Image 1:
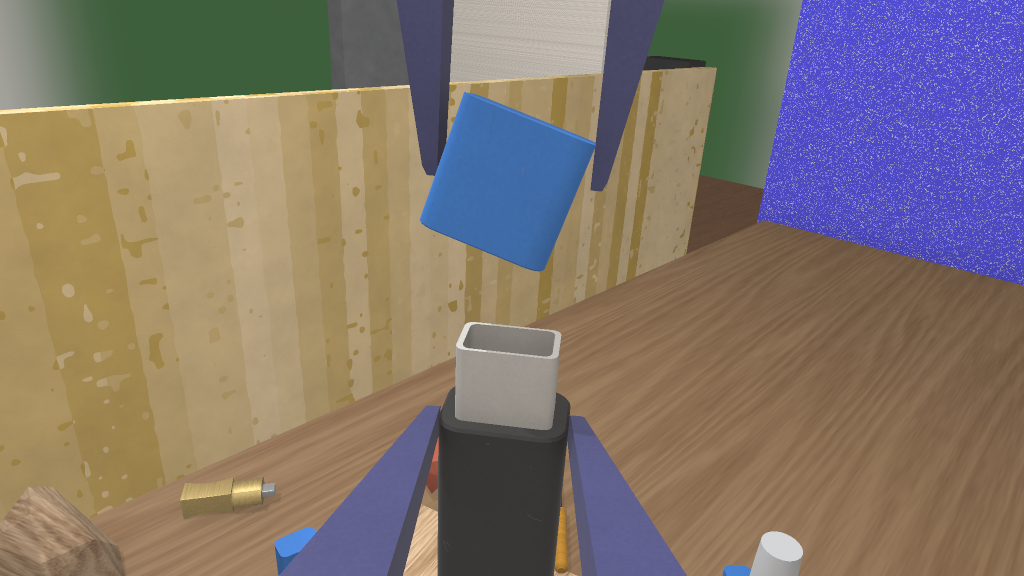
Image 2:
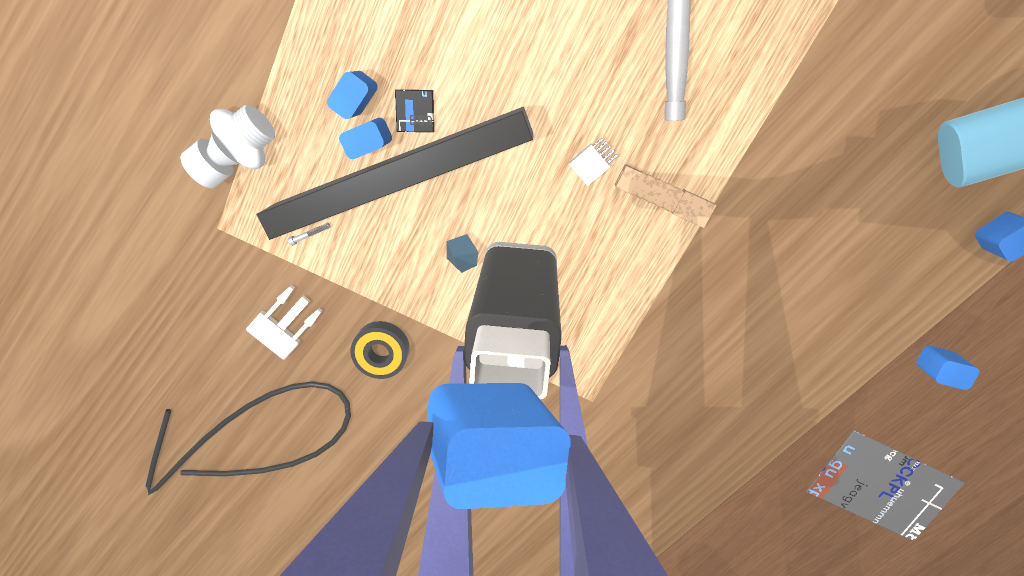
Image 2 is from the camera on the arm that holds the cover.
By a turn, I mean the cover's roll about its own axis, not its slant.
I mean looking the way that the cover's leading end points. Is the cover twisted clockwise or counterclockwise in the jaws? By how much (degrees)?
0 degrees
